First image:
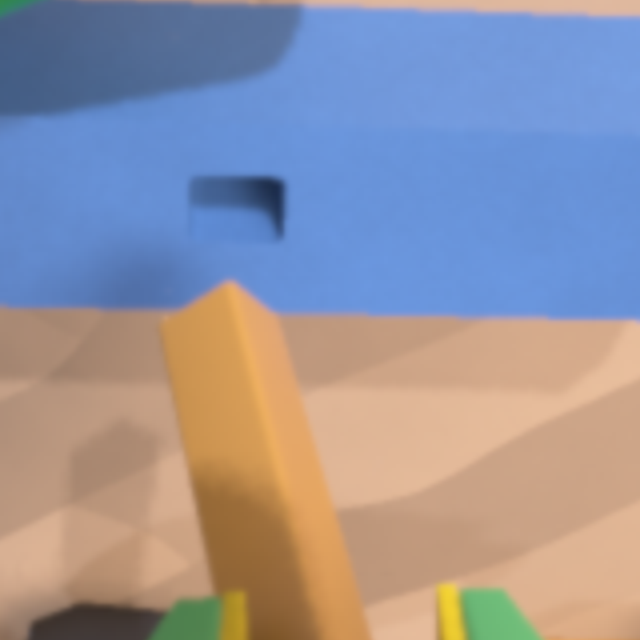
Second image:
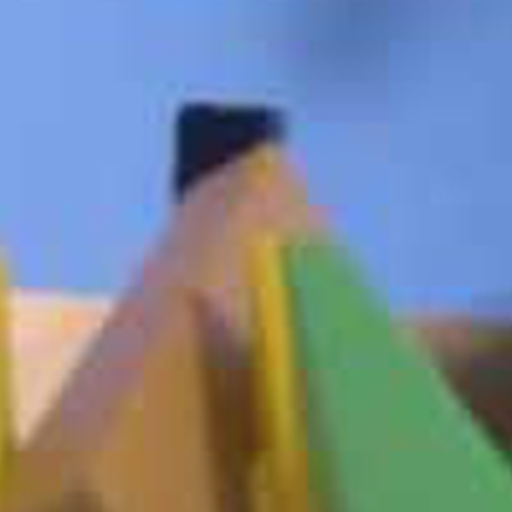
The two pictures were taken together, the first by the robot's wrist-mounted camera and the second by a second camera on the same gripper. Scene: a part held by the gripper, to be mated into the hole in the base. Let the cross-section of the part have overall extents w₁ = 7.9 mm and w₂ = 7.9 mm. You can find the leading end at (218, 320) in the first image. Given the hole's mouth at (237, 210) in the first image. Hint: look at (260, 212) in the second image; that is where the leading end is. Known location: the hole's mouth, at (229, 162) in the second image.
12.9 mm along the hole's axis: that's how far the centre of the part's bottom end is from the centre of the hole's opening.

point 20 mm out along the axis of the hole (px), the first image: (230, 390)
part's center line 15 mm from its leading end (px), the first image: (256, 471)
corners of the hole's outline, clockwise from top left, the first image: (188, 174), (287, 177), (283, 244), (188, 241)
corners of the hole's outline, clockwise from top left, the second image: (176, 101), (289, 107), (283, 223), (170, 216)
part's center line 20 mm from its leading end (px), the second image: (213, 309)
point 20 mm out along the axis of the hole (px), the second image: (250, 244)
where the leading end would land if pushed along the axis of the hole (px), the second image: (246, 162)
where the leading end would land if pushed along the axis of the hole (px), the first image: (223, 210)
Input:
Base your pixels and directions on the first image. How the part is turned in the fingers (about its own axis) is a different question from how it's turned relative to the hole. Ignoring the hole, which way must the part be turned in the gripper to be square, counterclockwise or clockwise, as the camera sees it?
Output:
It must be turned clockwise in the gripper.
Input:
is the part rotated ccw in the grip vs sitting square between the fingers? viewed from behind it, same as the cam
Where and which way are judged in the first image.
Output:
yes
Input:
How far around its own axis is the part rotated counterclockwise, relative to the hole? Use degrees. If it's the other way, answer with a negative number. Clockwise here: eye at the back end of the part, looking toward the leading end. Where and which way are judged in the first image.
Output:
35.8
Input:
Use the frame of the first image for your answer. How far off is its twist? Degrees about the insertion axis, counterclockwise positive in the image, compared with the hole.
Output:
+35.8
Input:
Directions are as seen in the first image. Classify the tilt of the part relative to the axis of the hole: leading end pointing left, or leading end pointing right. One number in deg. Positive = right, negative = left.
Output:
-13.2
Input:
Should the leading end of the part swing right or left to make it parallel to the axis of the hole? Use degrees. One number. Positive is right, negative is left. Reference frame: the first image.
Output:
13.2
